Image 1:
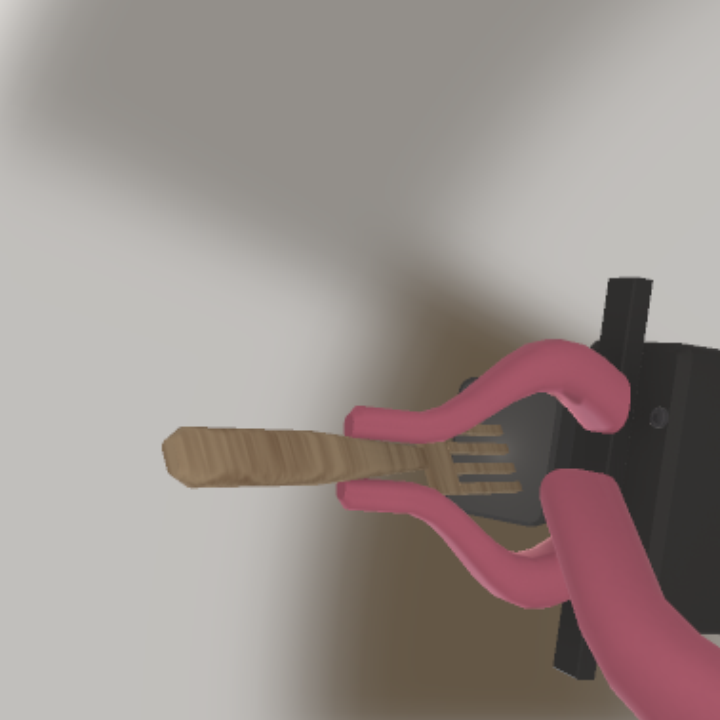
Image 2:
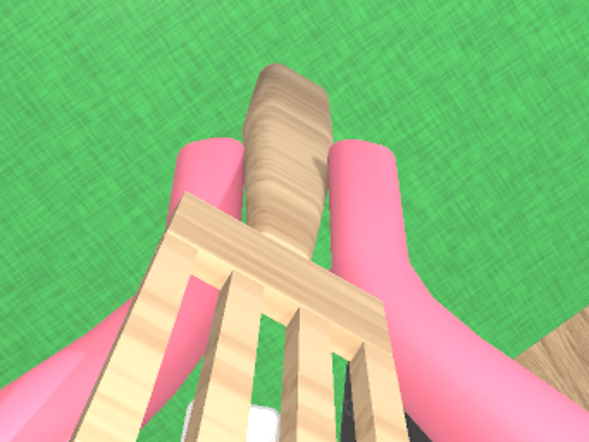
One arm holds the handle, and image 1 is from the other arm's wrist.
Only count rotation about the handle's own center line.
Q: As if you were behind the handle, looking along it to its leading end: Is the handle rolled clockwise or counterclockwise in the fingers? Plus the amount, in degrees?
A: 30° clockwise
